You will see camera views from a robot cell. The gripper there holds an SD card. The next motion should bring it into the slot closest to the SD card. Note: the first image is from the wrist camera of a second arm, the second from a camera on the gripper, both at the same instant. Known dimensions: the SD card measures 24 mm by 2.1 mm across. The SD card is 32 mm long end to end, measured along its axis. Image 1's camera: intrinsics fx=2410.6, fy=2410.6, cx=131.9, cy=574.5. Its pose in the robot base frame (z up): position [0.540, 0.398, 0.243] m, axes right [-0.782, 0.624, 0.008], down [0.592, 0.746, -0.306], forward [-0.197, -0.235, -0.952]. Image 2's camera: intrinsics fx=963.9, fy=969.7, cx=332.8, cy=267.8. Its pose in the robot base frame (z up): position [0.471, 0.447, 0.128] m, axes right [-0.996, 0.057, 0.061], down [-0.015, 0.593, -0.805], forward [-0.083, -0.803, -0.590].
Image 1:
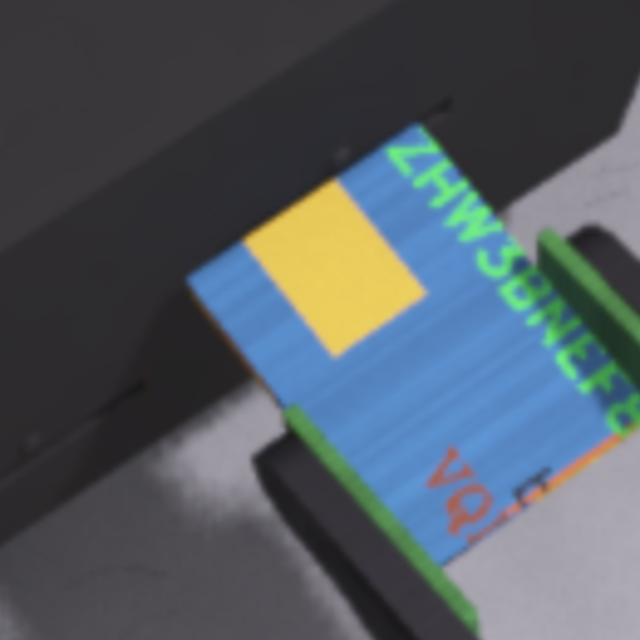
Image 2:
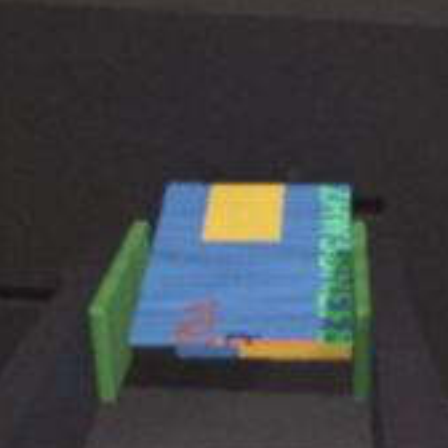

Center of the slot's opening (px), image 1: (334, 181)
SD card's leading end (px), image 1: (301, 204)
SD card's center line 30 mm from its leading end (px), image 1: (521, 480)
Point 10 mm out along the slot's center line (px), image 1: (405, 268)
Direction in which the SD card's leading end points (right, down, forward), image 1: [-0.58, -0.78, 0.24]
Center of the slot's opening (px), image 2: (292, 204)
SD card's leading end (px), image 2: (259, 190)
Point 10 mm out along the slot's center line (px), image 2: (290, 246)
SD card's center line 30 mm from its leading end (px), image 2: (242, 339)
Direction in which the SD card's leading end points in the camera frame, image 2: [0.00, -0.60, 0.80]
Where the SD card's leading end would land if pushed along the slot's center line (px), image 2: (259, 186)
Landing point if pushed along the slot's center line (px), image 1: (294, 195)

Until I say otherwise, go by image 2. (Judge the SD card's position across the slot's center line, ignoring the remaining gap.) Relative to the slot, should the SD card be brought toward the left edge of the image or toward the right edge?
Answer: It should be brought toward the right edge.

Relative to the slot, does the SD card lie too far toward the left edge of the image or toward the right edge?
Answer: It lies too far toward the left edge.

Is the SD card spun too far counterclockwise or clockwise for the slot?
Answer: Counterclockwise

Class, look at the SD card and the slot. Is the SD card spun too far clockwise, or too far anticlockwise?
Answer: anticlockwise

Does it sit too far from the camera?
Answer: No.

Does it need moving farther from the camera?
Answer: Yes.

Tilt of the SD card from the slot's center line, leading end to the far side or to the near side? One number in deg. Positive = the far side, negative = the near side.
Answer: -1

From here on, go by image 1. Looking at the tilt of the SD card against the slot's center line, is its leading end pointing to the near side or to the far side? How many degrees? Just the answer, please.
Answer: 0 degrees
